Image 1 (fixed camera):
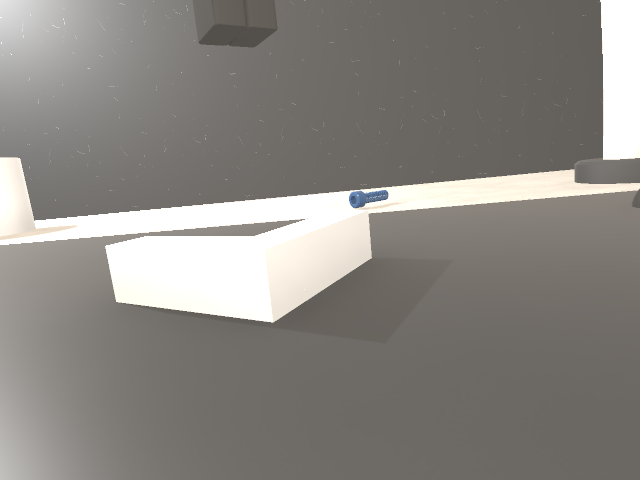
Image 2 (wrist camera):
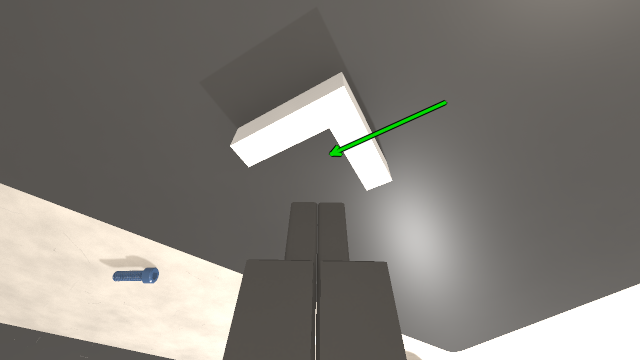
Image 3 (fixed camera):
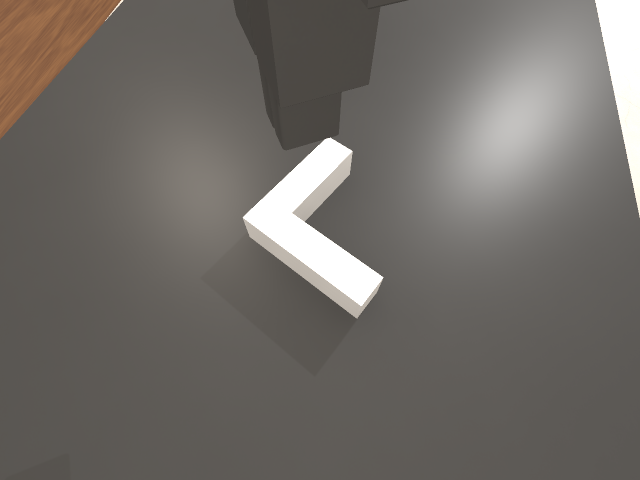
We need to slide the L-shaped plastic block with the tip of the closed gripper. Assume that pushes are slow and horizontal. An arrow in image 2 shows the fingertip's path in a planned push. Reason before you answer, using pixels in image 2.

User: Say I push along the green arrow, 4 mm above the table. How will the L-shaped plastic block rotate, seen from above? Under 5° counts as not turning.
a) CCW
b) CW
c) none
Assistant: Center of mass: (322, 132)
Path: (445, 102) to (331, 153)
Looking along the push, its line passes 21 mm left of the center of mass.
Pushing on the left turns it clockwise.
Answer: b
